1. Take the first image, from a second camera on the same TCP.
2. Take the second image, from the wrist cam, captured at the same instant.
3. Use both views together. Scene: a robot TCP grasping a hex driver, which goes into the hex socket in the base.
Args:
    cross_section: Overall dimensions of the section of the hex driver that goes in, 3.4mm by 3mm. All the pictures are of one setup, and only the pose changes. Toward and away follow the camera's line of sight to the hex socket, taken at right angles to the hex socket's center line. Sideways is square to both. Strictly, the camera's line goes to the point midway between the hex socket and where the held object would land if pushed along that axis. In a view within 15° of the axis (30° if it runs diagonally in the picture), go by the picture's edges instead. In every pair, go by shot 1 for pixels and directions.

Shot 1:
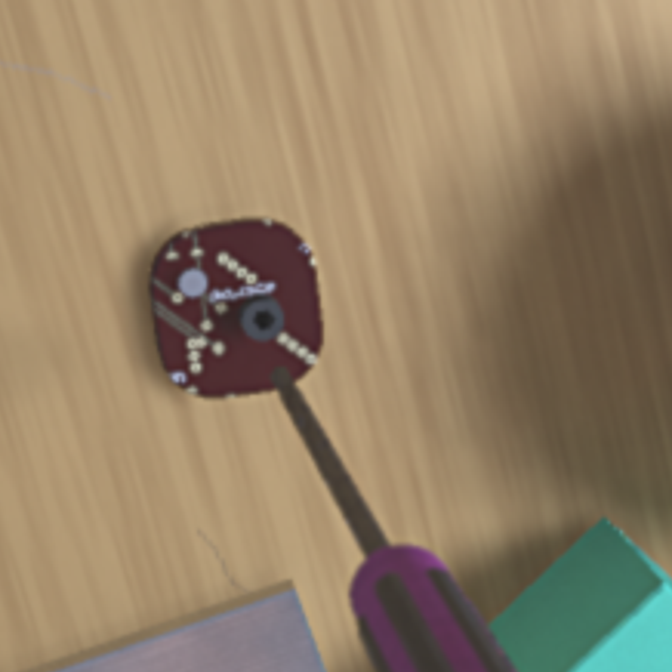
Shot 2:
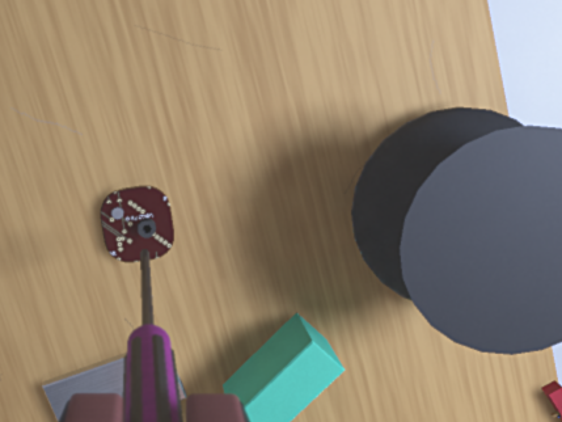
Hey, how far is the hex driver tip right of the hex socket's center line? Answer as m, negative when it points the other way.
-0.0017
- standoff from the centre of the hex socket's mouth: 0.0265 m

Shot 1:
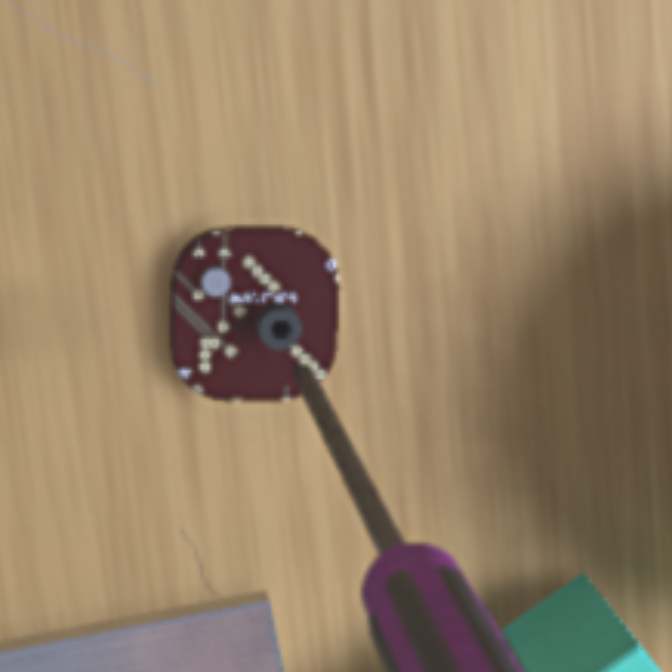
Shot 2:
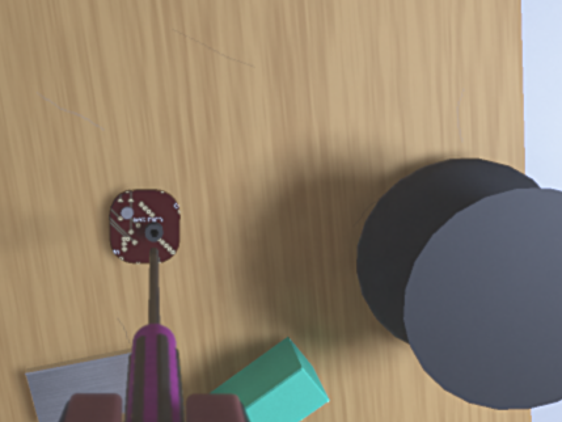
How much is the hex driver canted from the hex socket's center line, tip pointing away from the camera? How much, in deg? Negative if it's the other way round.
0
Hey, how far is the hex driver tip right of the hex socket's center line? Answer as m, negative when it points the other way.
0.0000
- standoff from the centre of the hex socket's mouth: 0.0256 m

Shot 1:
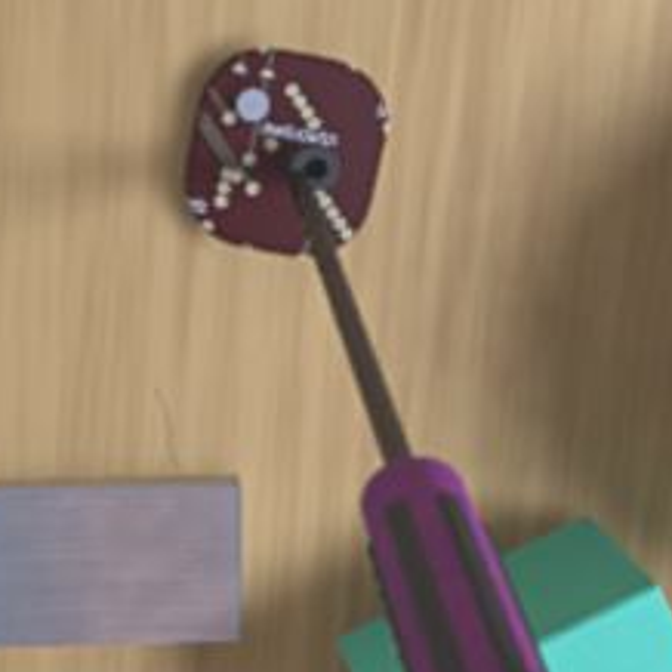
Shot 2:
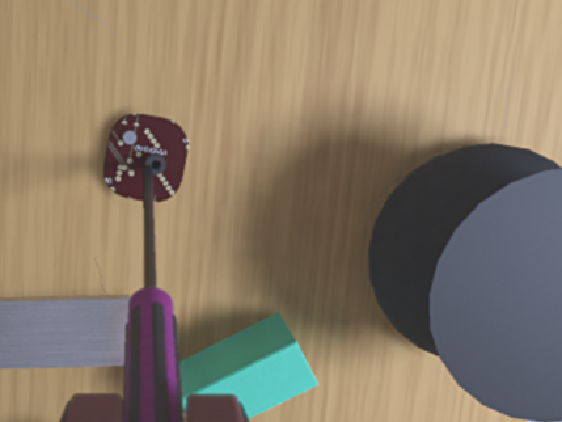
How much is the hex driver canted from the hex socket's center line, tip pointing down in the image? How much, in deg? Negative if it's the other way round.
-16
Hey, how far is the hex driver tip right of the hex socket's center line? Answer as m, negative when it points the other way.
-0.0030
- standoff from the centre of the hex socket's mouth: 0.0015 m

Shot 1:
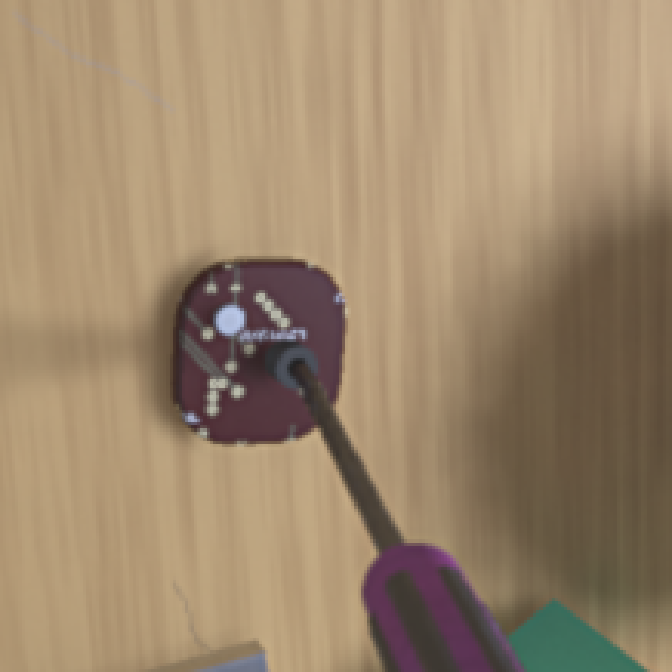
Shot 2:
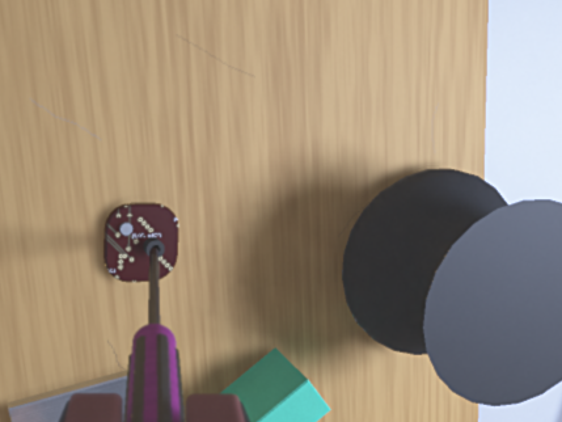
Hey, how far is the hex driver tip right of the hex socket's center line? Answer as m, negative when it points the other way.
-0.0029
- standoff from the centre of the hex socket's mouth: 0.0086 m

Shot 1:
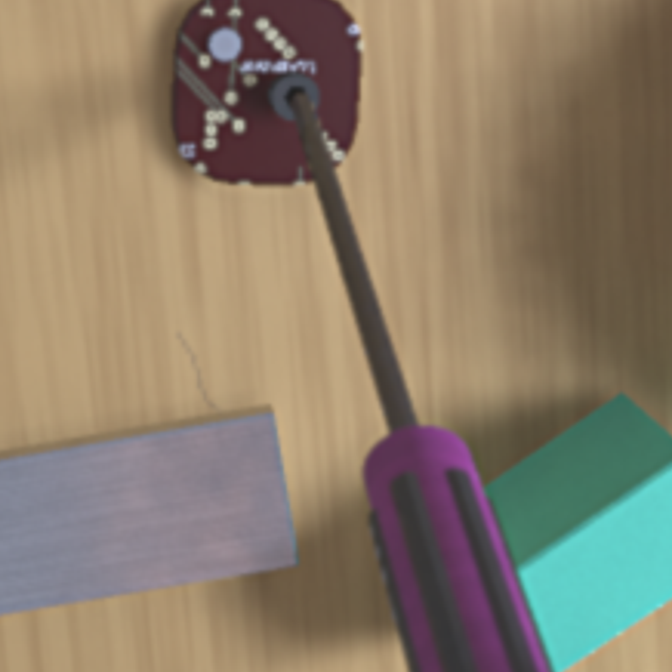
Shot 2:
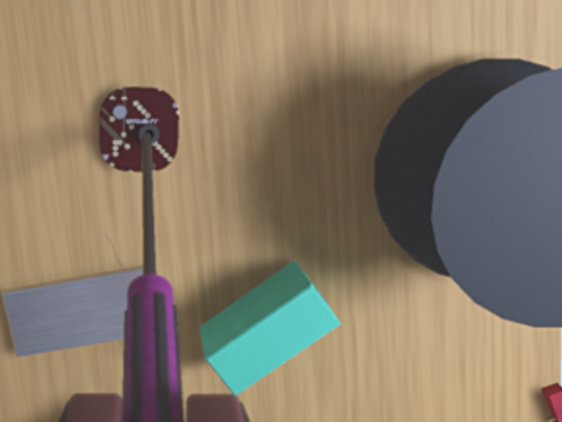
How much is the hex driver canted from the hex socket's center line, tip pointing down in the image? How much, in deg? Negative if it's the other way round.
-20
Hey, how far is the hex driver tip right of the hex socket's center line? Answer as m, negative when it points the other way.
-0.0009
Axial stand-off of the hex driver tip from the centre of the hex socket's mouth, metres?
Hard to tell from this far: probably 0.0060 to 0.0340 m. A closer look would help.

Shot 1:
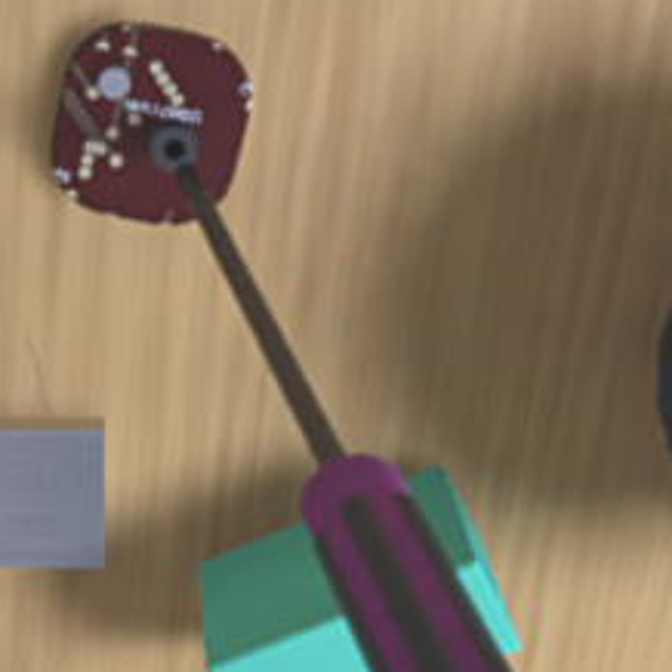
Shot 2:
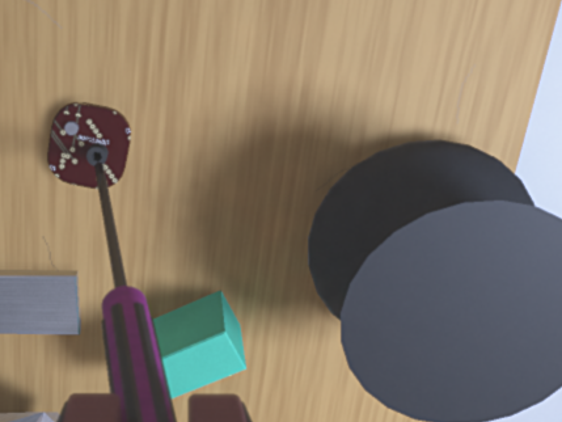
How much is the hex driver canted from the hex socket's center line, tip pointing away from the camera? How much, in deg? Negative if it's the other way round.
-6
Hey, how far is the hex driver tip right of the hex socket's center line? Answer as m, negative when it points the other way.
0.0013
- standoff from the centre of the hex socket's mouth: 0.0062 m
